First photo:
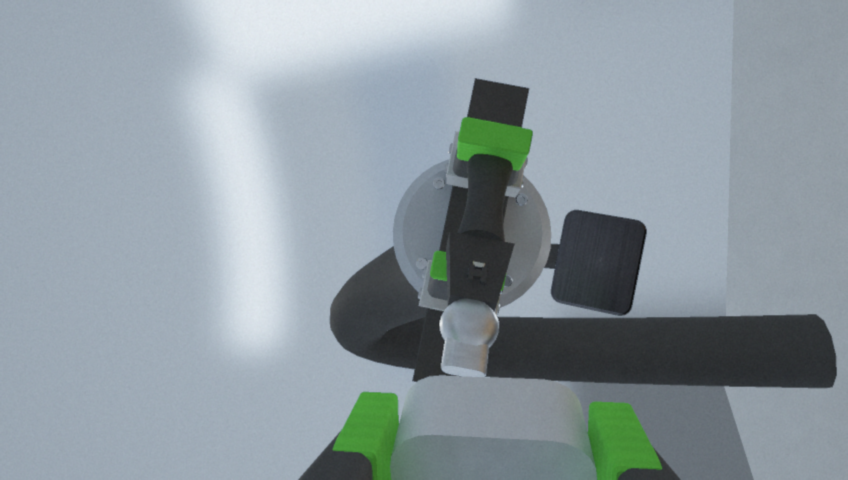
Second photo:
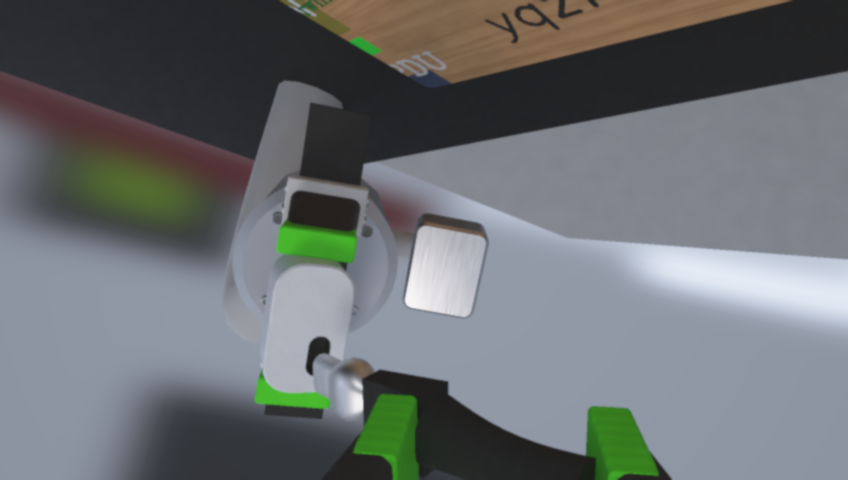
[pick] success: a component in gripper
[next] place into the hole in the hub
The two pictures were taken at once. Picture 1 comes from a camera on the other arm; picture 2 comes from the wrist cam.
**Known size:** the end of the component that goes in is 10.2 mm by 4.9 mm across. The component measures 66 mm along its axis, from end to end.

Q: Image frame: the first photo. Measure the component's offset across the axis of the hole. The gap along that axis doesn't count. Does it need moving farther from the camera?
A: No.
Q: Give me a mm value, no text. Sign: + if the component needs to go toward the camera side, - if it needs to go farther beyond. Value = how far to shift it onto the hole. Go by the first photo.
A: 1.1
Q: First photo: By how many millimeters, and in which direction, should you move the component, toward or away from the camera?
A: 1.1 mm toward the camera
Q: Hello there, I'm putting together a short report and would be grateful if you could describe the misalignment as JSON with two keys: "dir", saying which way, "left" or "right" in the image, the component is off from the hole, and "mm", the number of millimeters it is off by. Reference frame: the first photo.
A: {"dir": "right", "mm": 0.9}
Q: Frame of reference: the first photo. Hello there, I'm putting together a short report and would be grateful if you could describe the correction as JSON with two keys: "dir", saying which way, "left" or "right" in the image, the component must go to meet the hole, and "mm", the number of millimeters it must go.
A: {"dir": "left", "mm": 0.9}
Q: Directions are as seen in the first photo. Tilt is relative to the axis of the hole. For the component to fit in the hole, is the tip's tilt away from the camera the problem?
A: Yes
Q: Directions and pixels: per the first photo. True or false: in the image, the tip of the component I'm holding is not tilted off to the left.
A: False
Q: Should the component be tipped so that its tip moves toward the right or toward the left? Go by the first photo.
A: Its tip should move toward the right.
